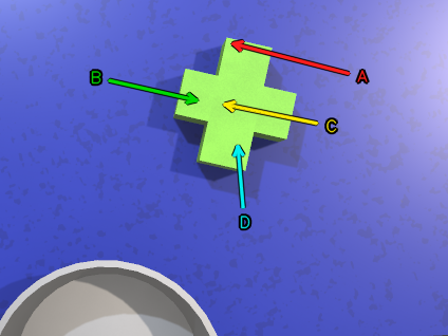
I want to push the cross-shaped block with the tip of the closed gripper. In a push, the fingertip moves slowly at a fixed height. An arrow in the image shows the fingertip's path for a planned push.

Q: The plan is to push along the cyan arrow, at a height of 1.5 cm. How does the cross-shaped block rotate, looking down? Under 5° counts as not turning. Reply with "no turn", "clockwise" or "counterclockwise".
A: no turn
